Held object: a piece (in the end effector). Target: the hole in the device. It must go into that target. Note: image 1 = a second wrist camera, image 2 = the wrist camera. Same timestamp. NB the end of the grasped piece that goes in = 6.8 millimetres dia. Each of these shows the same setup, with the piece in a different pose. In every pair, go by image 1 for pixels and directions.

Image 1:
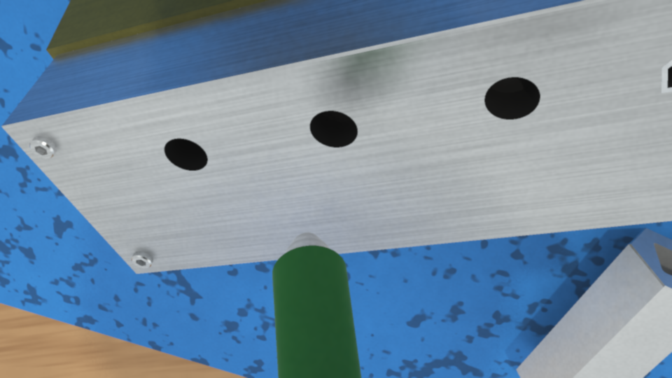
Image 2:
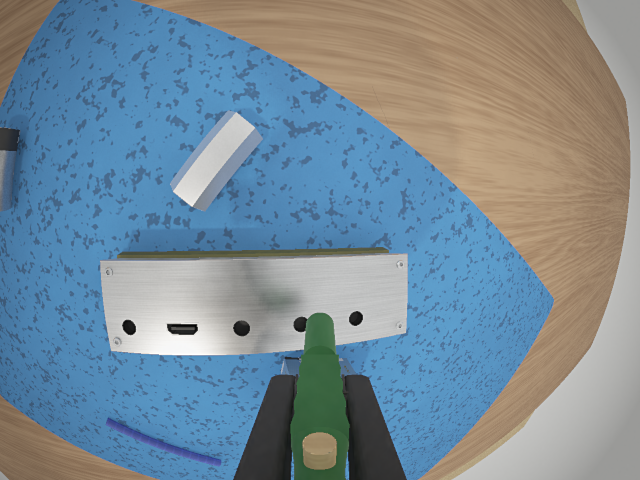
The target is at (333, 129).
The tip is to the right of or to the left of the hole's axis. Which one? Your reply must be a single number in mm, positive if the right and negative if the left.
-0.3

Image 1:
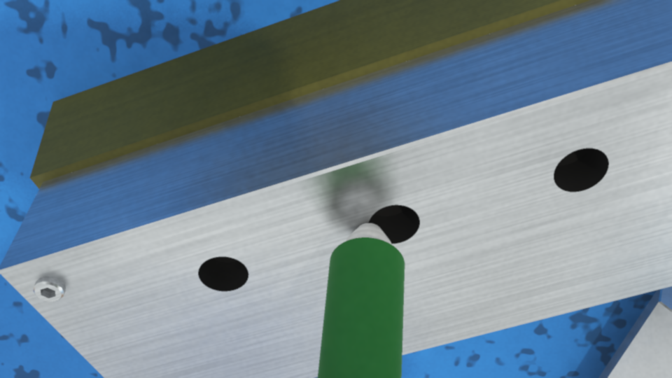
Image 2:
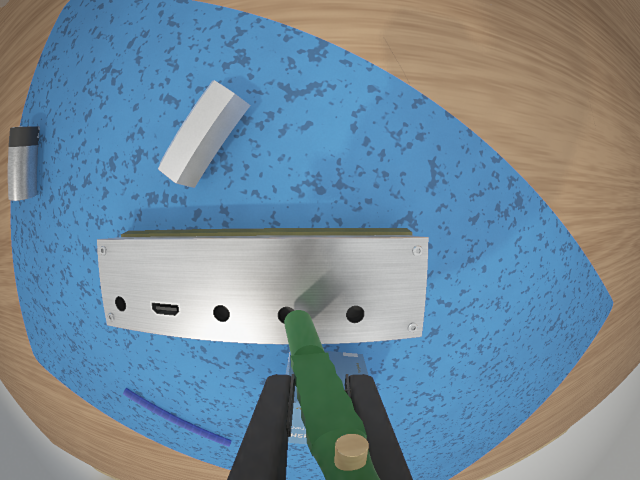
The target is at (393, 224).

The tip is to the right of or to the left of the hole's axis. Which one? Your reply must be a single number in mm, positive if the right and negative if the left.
-3.8

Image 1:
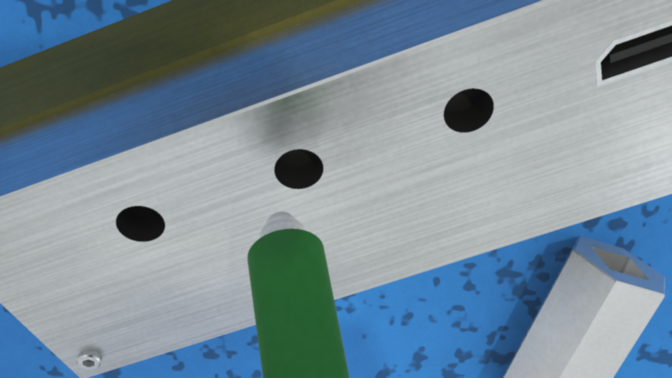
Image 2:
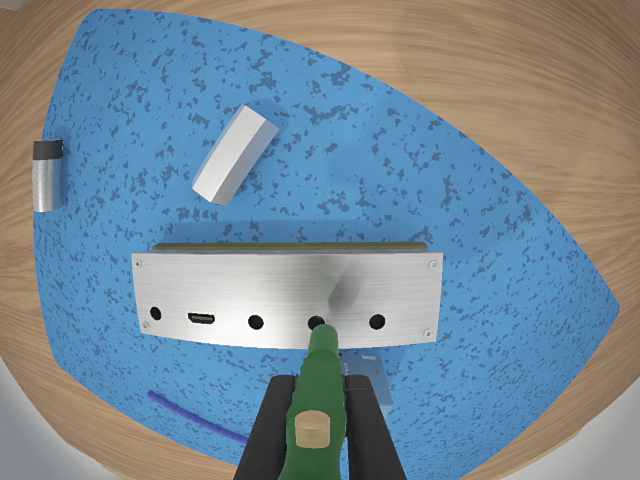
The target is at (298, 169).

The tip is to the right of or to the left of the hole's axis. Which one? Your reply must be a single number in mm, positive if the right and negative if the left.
-3.3

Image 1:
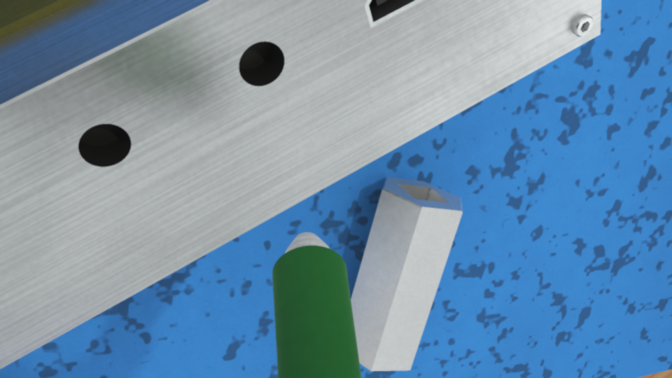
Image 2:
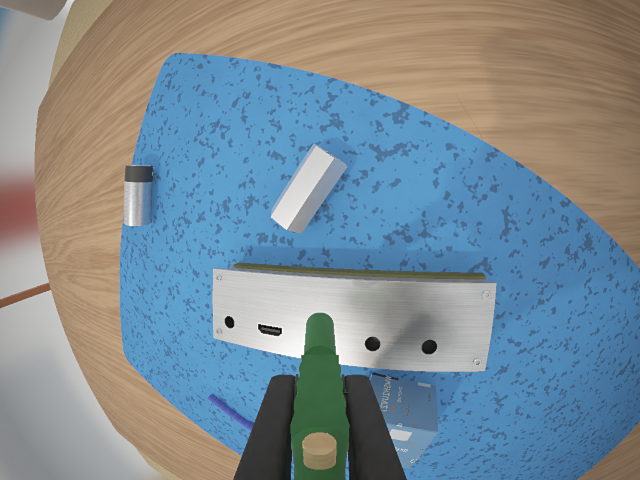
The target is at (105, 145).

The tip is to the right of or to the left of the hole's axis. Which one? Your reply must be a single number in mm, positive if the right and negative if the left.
20.7

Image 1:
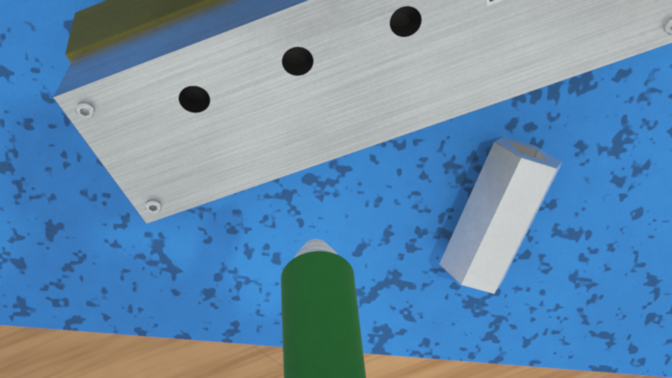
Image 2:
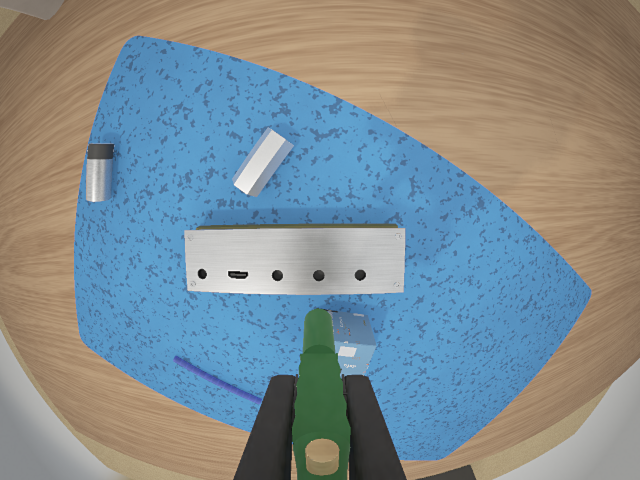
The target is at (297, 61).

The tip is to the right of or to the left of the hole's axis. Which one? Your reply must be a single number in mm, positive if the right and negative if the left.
-0.8

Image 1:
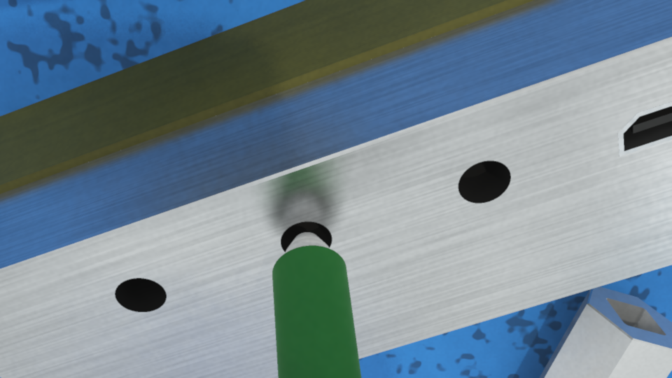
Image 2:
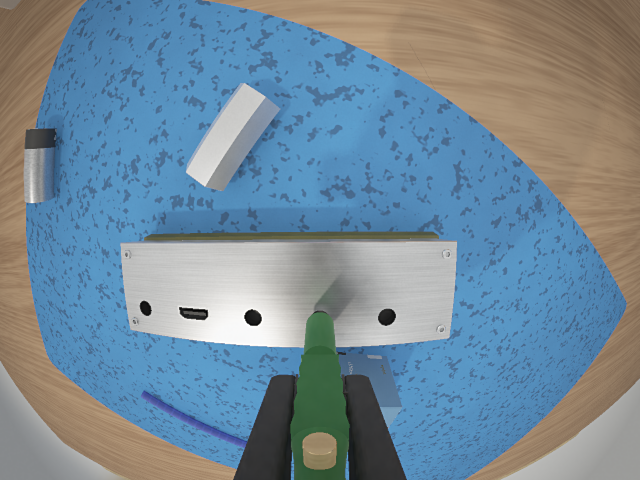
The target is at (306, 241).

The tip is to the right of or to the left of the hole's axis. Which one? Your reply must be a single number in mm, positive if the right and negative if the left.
0.0
